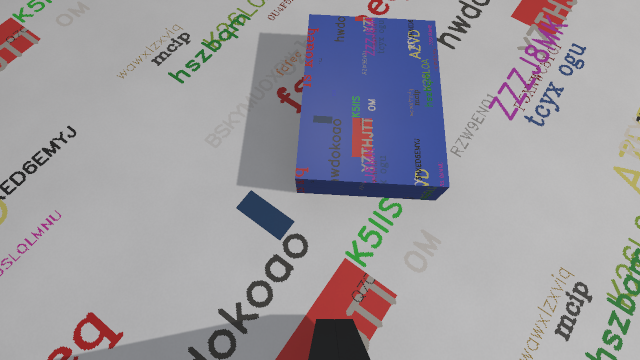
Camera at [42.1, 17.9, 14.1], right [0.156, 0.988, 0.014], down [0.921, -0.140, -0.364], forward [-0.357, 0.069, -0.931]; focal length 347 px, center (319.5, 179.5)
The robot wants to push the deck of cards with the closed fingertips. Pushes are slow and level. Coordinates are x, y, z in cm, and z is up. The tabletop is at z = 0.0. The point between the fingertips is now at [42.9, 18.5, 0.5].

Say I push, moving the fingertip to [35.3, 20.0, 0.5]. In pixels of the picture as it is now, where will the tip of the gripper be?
[338, 143]

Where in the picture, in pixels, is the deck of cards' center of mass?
[369, 102]

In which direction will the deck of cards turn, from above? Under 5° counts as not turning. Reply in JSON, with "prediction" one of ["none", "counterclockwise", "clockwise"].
{"prediction": "clockwise"}

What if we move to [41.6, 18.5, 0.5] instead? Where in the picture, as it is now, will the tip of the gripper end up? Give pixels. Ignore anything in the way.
[327, 299]

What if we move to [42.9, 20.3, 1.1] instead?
[386, 329]
